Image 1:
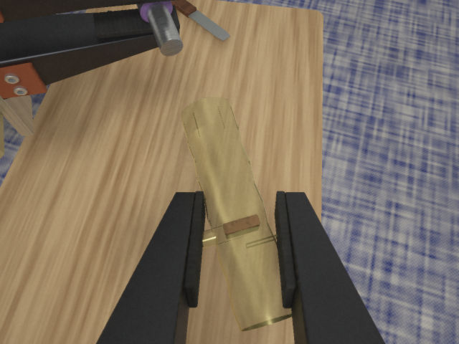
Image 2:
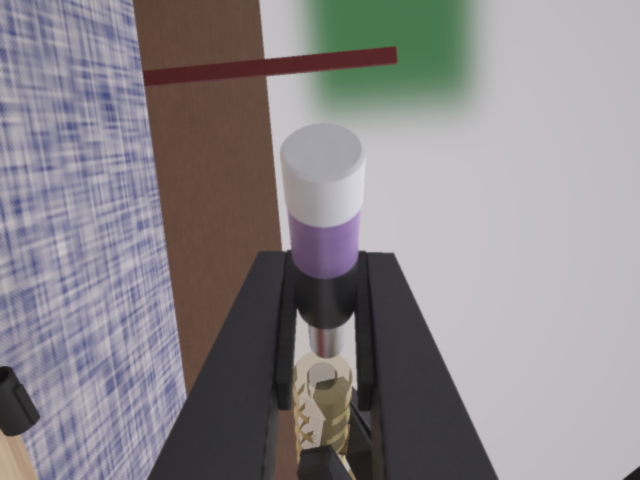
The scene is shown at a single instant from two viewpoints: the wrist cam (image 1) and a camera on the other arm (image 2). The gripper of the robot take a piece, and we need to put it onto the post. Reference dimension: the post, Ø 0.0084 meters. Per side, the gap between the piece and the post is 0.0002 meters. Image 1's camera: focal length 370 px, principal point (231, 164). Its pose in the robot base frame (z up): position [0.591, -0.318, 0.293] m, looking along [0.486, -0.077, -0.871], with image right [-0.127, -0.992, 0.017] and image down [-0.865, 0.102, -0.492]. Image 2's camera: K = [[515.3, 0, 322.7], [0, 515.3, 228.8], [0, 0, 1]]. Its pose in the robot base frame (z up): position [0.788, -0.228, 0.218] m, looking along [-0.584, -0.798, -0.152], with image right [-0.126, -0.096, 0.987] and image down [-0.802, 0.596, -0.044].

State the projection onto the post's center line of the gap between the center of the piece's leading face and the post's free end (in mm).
27.1 mm
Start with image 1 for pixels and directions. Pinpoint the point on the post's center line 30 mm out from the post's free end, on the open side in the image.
(200, 117)
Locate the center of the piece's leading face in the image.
(205, 110)
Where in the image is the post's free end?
(171, 48)
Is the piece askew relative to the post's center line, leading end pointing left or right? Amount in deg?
Right, 5.3°
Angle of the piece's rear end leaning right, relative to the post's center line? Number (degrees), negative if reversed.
-5.3
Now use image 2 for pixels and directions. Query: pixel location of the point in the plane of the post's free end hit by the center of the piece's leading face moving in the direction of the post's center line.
(320, 331)
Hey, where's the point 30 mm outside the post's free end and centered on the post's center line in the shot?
(328, 390)
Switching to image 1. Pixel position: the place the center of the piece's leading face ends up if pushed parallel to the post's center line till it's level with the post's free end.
(180, 49)
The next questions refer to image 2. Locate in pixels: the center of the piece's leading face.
(322, 375)
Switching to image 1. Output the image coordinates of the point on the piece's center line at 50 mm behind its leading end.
(249, 256)
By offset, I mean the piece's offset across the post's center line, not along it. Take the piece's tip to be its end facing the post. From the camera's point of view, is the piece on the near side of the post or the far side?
The far side.
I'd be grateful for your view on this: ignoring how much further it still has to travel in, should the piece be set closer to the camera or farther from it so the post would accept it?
closer
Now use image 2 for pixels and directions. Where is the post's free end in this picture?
(326, 342)
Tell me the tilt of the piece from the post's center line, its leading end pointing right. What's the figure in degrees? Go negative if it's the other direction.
+1.5
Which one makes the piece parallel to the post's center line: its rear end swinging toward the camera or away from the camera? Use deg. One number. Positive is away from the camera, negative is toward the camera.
+5.1
